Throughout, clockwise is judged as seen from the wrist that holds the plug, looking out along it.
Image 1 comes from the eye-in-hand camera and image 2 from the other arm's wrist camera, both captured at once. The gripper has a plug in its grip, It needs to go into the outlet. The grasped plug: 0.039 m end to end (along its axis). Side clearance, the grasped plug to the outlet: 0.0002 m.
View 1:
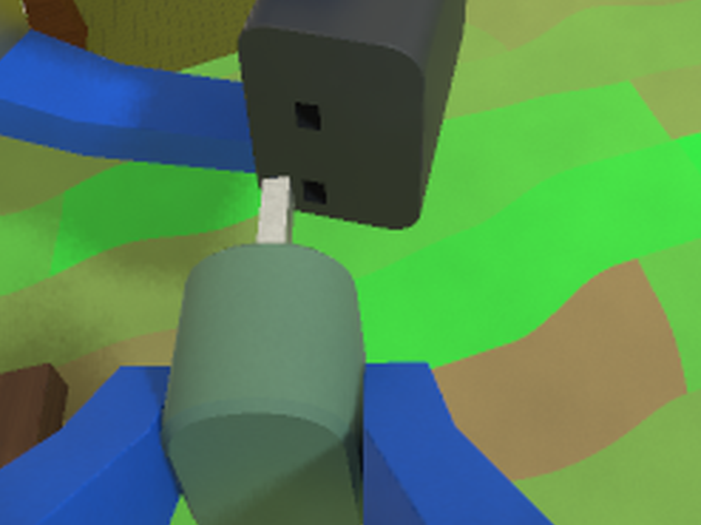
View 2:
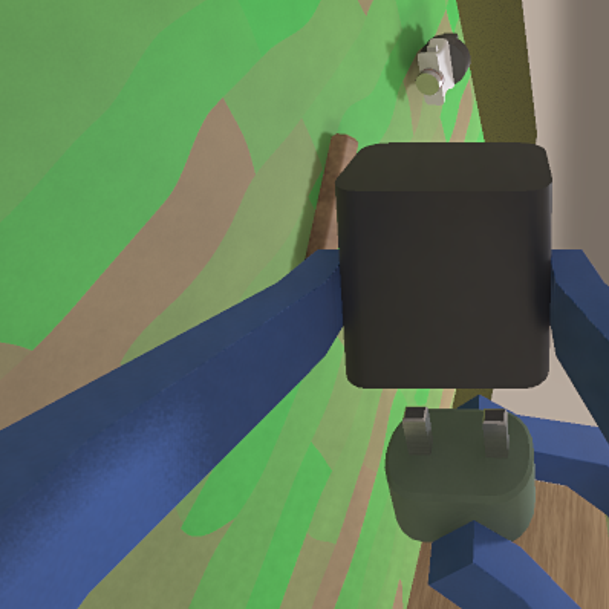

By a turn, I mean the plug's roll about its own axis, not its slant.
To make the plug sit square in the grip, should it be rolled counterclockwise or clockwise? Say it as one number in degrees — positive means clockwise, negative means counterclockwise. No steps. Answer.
4
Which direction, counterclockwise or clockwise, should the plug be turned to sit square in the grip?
clockwise
